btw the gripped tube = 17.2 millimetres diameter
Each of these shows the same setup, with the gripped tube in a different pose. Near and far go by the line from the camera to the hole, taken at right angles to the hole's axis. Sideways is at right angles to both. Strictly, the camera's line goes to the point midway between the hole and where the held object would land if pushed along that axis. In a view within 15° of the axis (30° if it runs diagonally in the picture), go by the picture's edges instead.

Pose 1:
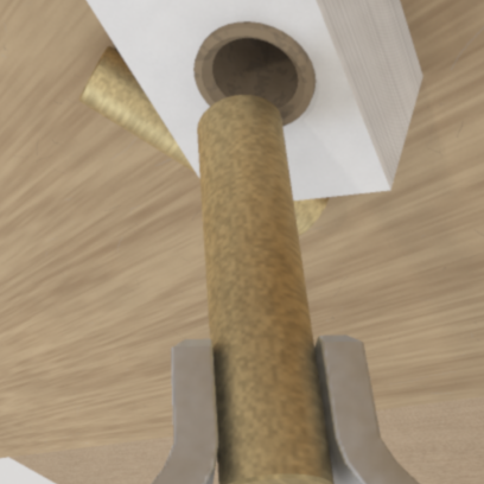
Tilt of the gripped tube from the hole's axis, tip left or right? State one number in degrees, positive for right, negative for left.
-21
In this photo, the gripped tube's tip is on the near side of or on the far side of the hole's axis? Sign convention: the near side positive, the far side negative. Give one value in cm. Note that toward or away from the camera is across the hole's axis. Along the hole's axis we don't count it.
-0.54
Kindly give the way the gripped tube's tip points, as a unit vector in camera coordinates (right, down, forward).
[0.00, -0.87, 0.49]

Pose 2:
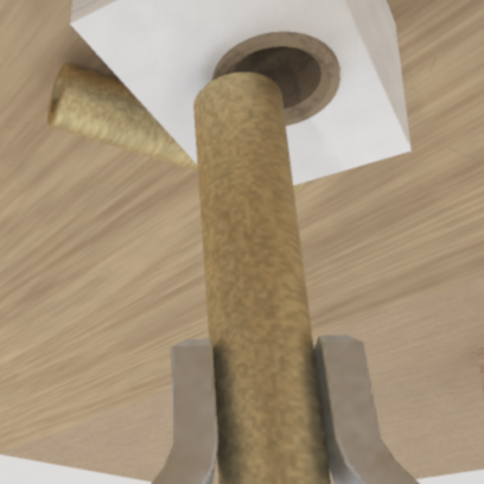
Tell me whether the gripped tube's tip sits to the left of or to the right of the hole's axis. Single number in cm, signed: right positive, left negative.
-0.74
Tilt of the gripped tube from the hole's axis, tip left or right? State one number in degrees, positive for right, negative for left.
-4
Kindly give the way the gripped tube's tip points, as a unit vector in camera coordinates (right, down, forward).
[-0.02, -0.92, 0.38]

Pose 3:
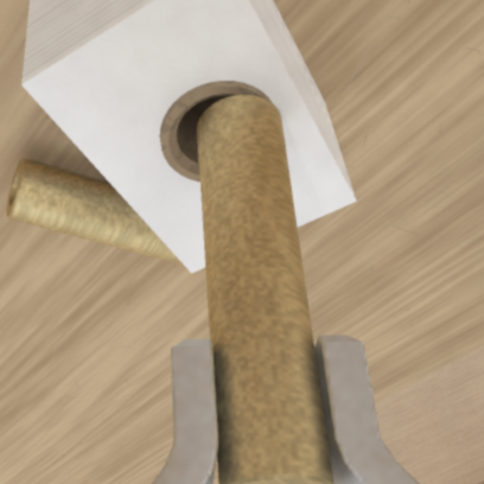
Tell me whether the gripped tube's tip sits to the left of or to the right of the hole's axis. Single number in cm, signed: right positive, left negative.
0.42
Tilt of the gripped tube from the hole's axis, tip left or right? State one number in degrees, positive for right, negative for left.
4
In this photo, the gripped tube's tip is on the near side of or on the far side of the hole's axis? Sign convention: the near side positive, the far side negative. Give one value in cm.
0.24
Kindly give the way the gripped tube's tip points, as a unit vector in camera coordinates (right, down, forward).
[0.00, -0.87, 0.49]

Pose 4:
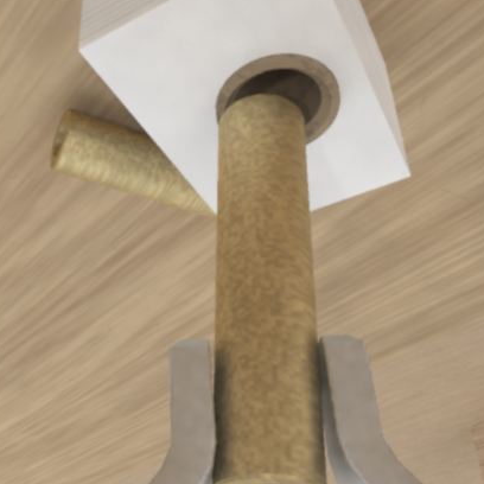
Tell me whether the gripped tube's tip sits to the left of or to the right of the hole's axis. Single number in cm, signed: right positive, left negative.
-0.36
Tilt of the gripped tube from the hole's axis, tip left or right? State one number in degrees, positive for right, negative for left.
3
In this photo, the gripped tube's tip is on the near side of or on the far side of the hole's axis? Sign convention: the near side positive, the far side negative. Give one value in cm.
-0.10
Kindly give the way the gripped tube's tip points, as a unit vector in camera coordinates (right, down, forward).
[0.07, -0.87, 0.49]

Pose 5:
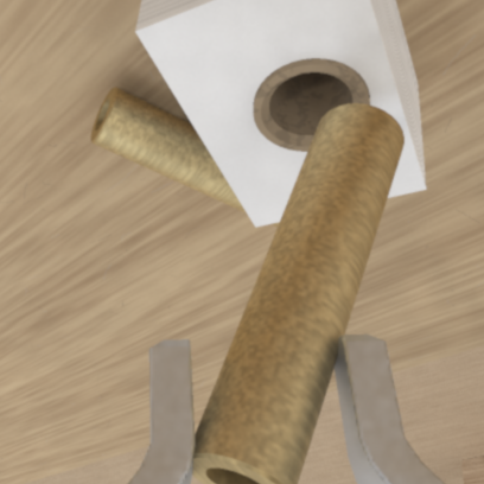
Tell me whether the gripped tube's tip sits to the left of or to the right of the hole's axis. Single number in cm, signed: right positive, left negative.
0.99
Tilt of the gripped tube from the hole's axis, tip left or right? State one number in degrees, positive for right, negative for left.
15
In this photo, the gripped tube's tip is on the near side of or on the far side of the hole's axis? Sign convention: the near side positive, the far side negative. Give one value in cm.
0.50
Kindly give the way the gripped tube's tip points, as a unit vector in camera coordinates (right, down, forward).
[0.38, -0.81, 0.44]

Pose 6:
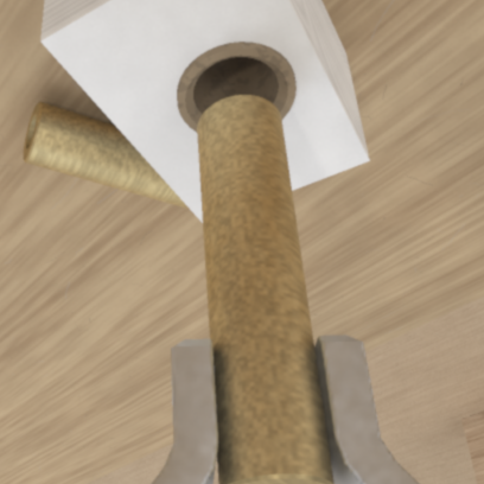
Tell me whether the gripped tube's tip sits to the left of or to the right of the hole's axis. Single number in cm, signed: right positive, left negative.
0.00
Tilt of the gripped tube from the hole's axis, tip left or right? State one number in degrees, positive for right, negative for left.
0
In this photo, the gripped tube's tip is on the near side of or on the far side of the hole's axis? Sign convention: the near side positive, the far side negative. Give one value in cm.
0.00
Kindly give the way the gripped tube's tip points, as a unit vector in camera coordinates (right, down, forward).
[0.00, -0.87, 0.49]

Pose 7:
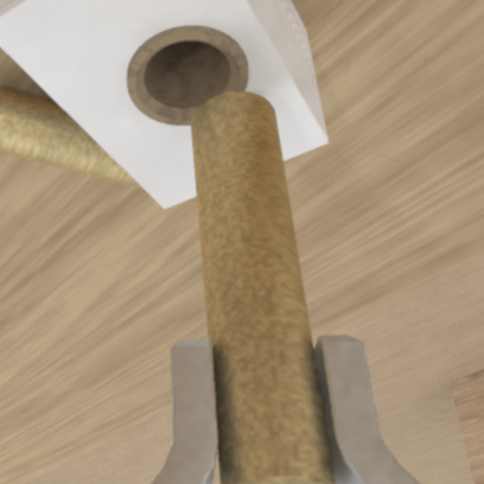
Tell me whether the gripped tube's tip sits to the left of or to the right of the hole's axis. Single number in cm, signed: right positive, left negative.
0.83
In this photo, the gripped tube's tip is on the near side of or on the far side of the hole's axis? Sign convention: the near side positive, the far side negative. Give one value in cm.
-0.41
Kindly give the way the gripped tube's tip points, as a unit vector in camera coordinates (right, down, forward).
[-0.03, -0.88, 0.47]

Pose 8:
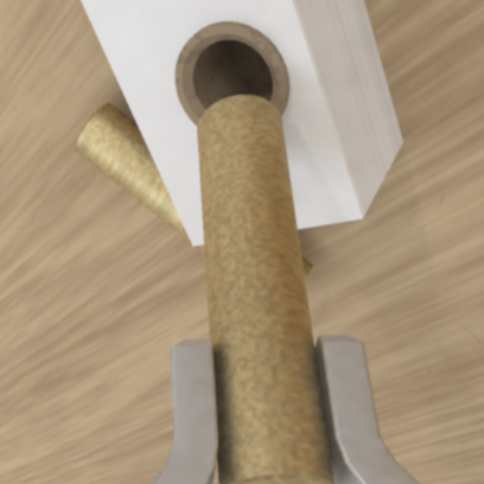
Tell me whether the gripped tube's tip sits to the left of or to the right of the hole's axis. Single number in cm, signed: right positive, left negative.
0.73
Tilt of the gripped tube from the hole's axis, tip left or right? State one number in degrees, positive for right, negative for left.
-32
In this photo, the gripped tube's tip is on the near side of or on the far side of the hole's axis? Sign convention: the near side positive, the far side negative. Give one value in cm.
-0.12
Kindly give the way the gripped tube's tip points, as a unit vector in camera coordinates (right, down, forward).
[0.00, -0.87, 0.49]
